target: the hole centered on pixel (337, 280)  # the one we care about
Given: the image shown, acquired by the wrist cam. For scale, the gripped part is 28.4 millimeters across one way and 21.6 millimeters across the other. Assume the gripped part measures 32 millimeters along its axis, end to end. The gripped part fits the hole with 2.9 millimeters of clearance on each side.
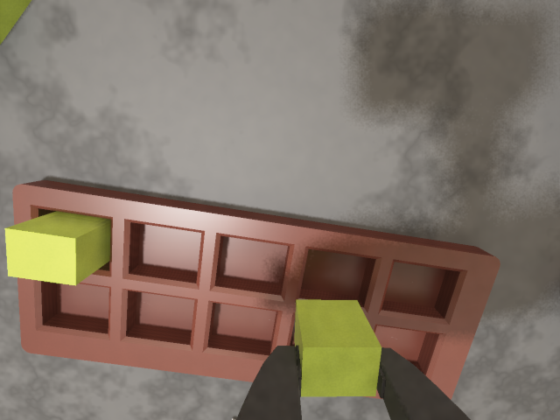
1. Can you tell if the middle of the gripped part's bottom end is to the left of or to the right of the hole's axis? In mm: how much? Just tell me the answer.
11.6 mm left
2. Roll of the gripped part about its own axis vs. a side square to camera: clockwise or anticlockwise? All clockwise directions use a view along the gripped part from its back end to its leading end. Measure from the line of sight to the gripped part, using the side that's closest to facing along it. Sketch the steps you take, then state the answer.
Across its leading end, its midline runs from (295, 320) to (355, 320)
Square to the camera, that would run from (296, 328) to (354, 312)
So it's rolled about 18° clockwise
So: clockwise
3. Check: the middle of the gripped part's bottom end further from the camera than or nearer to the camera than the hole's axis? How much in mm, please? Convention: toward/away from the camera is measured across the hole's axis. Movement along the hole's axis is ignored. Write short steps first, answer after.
Leading end at (325, 320), hole at (337, 280)
Gap along the axis ≈ 12.2 mm
Pushed straight in, it lands at (321, 305)
Its miss has a component of 19.5 px further from the camera
Scale that way ≈ 1.78 px/mm
Offset = 19.5 / 1.78 = 11.0 mm
So: 11.0 mm further
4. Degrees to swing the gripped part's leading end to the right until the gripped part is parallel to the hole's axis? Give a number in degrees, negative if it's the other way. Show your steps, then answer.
Leading end at (325, 320)
30 mm back along its center line: (339, 369)
If it were straight, that would be at (337, 369)
The difference has a component of 1.8 px to the right
At about 2.69 px/mm, that's 1.8 / 2.69 = 0.7 mm
Its back end leans asin(0.7 / 30) = 1° that way, so its leading end points to the left
So: 1
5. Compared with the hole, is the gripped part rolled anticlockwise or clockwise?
anticlockwise
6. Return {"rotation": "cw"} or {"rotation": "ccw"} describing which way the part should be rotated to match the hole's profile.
{"rotation": "cw"}
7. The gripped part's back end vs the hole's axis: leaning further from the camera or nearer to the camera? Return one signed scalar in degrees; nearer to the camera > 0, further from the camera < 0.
-1
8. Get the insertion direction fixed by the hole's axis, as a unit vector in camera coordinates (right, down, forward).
[0.00, -0.24, 0.97]
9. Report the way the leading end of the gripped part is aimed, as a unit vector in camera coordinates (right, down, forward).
[-0.03, -0.24, 0.97]
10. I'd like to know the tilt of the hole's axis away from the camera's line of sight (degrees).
29
